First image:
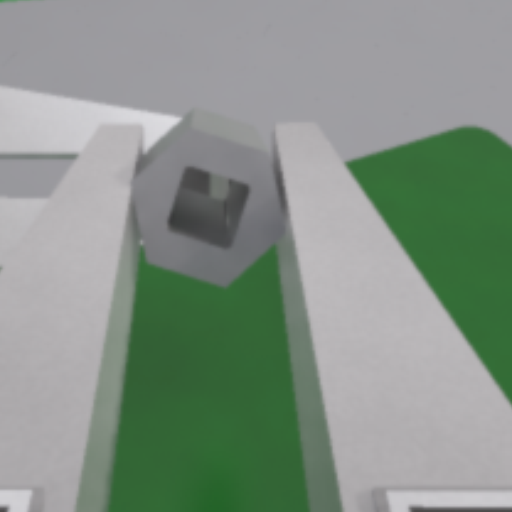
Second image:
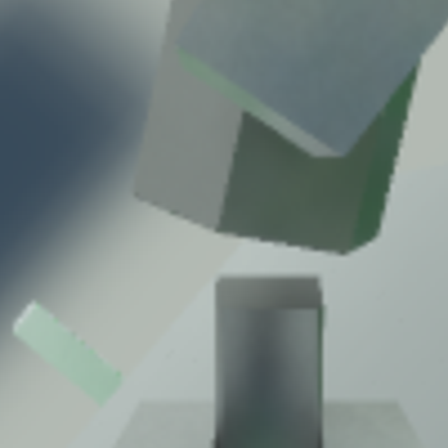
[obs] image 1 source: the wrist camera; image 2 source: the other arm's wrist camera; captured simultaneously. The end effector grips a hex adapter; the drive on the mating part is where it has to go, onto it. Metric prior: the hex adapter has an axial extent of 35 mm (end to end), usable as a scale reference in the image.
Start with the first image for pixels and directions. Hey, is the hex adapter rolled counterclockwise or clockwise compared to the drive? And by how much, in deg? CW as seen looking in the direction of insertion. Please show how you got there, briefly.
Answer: Across its leading end, its midline runs from (151, 150) to (264, 186)
Matched to the drive, that would run from (148, 168) to (267, 168)
So it's rolled about 18° clockwise
Answer: clockwise, 18°
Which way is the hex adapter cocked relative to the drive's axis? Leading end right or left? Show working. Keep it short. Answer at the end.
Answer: Leading end at (208, 168)
30 mm back along its center line: (208, 200)
If it were straight, that would be at (189, 156)
The difference has a component of 17.9 px right
At about 6.65 px/mm, that's 17.9 / 6.65 = 2.7 mm
Its tail end leans asin(2.7 / 30) = 5° that way, so its leading end points left
Answer: left
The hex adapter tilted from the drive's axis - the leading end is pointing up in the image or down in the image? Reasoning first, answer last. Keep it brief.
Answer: Leading end at (208, 168)
30 mm back along its center line: (208, 200)
If it were straight, that would be at (189, 156)
The difference has a component of 44.6 px down in the image
At about 6.74 px/mm, that's 44.6 / 6.74 = 6.6 mm
Its tail end leans asin(6.6 / 30) = 13° that way, so its leading end points up in the image
Answer: up
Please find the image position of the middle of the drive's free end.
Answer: (186, 174)
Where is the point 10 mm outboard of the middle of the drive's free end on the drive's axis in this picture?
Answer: (179, 172)
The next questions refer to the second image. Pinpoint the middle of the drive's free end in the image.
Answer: (268, 291)
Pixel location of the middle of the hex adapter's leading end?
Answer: (257, 219)
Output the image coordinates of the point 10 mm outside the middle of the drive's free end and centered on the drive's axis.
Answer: (268, 182)
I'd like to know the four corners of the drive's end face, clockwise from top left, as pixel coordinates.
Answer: (216, 275), (319, 274), (324, 308), (214, 308)
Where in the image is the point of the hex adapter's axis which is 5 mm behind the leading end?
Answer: (269, 166)
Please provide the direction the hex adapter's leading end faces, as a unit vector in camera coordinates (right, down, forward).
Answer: [-0.22, 0.96, 0.20]
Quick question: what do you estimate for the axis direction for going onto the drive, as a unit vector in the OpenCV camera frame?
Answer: [0.00, 0.95, 0.30]
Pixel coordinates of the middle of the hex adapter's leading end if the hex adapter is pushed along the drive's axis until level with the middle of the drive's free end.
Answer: (257, 275)
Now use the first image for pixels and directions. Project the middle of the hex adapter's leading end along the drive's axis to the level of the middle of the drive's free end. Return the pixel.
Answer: (210, 169)
